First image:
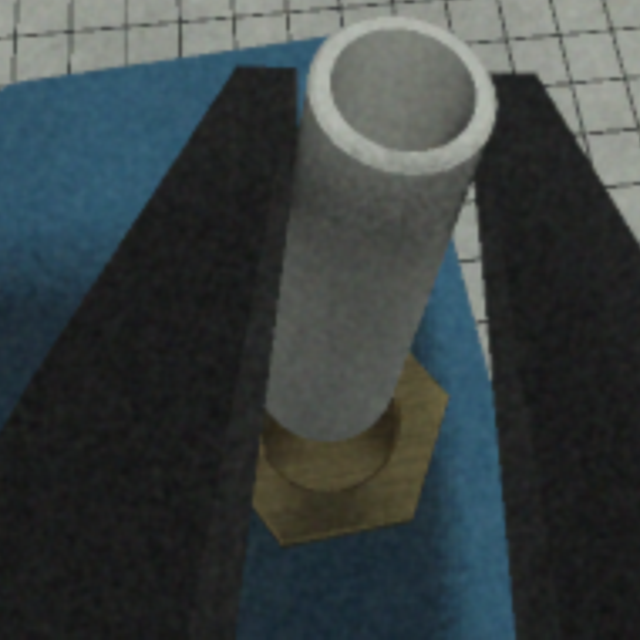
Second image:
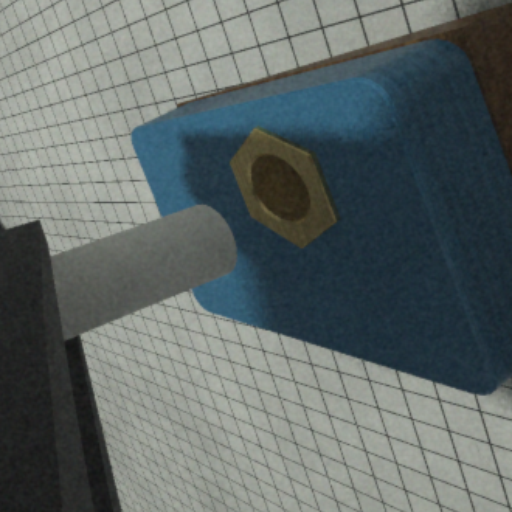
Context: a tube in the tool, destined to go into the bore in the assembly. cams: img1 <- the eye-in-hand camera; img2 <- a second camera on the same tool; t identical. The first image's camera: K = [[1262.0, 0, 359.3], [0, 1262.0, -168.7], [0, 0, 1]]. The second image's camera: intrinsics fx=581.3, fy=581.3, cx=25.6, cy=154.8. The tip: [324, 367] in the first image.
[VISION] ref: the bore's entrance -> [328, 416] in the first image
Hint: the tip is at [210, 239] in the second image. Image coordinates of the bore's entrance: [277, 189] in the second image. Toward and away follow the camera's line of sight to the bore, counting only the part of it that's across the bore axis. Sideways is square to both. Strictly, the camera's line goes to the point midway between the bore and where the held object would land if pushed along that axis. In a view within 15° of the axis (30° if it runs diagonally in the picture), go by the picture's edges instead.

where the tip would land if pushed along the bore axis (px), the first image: [328, 458]
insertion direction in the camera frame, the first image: [0.00, 0.74, 0.68]
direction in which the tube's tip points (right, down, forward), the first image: [-0.14, 0.73, 0.67]
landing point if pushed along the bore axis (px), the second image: [294, 192]

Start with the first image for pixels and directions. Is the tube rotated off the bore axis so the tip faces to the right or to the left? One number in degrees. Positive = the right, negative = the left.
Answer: -8

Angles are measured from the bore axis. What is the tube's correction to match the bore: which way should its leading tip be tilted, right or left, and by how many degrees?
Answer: Right, 8 degrees
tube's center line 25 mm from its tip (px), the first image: [353, 266]
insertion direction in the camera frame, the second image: [0.87, -0.39, 0.31]

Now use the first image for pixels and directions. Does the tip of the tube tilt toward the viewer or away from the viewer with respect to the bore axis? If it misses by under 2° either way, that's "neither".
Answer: neither
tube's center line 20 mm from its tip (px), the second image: [141, 265]
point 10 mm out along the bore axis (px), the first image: [327, 385]
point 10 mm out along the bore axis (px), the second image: [249, 204]

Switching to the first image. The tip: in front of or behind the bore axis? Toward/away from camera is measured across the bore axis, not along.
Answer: in front
